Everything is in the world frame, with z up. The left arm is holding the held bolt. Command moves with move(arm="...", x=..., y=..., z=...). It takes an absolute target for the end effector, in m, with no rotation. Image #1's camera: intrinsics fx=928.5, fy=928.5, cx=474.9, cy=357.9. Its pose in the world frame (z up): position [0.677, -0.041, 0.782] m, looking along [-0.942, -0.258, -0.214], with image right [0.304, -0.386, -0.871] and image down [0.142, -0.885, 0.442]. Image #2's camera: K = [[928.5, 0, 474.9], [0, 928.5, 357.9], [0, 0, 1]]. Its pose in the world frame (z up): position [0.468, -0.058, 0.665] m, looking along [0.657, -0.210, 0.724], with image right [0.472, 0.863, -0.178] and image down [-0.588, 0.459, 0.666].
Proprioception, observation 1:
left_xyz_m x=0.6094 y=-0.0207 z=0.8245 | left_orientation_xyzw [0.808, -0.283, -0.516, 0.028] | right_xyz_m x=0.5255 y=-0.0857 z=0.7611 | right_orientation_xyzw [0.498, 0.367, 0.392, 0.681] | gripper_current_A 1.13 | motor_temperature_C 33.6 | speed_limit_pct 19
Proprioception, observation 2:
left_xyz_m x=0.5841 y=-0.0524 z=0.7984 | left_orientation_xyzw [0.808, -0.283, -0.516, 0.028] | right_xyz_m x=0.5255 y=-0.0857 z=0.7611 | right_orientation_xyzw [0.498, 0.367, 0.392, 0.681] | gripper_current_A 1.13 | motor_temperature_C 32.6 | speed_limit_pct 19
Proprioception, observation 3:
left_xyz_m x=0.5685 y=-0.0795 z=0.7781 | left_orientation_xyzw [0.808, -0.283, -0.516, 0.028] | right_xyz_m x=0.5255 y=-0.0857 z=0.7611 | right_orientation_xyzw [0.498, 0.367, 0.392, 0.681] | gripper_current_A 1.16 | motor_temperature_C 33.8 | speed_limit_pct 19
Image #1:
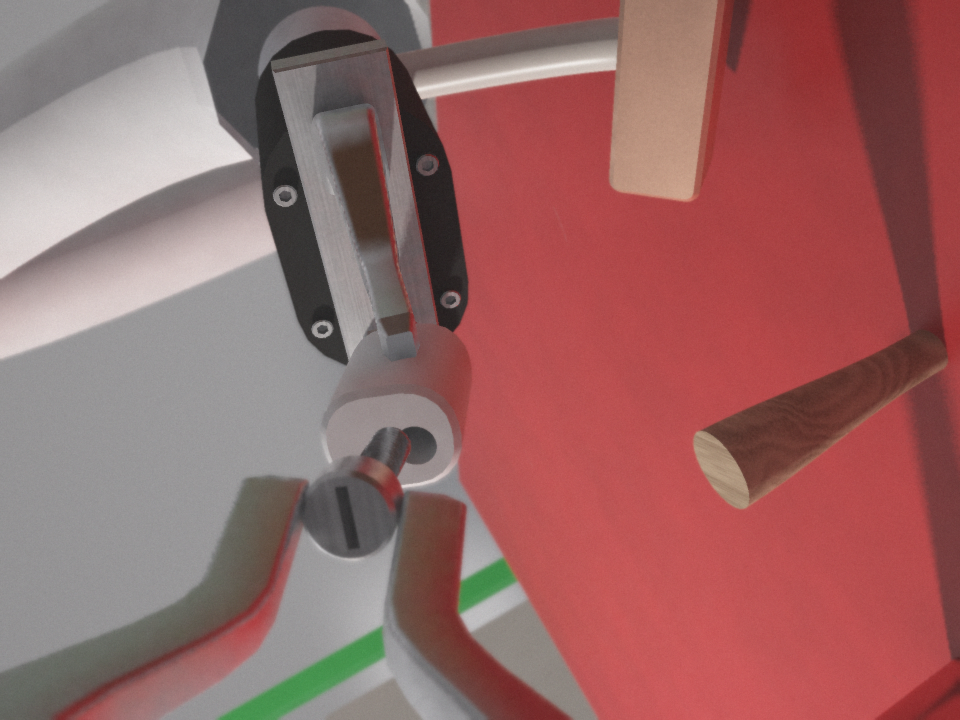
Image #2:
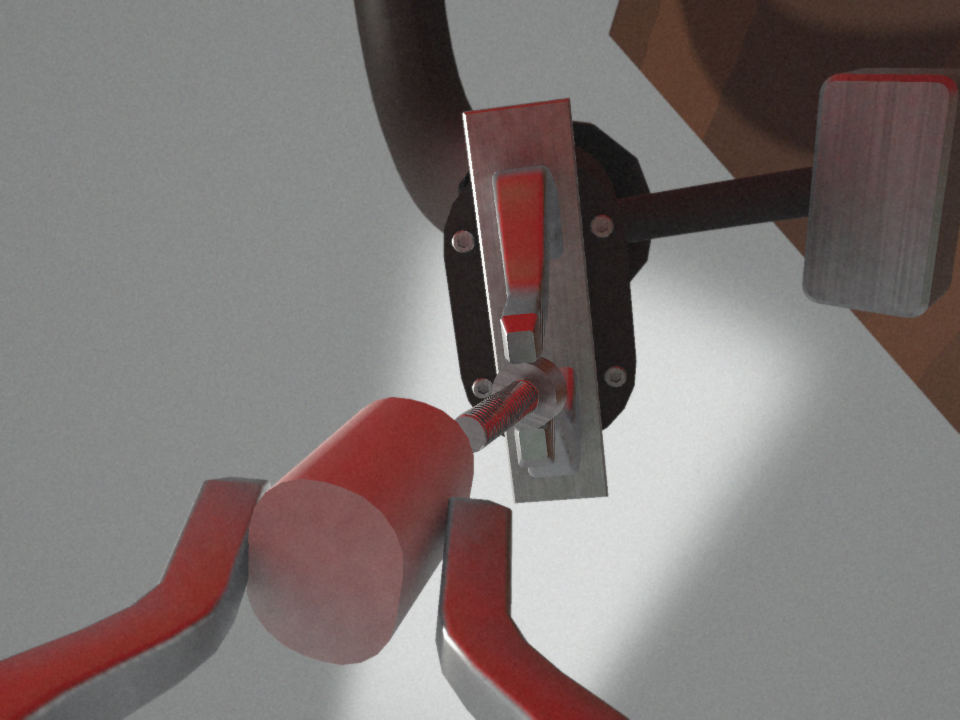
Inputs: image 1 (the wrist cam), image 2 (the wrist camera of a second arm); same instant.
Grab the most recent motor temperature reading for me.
33.8 C

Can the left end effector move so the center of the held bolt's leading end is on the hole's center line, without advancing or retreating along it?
move(arm="left", x=0.5679, y=-0.0855, z=0.7782)

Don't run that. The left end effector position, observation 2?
x=0.5841 y=-0.0524 z=0.7984
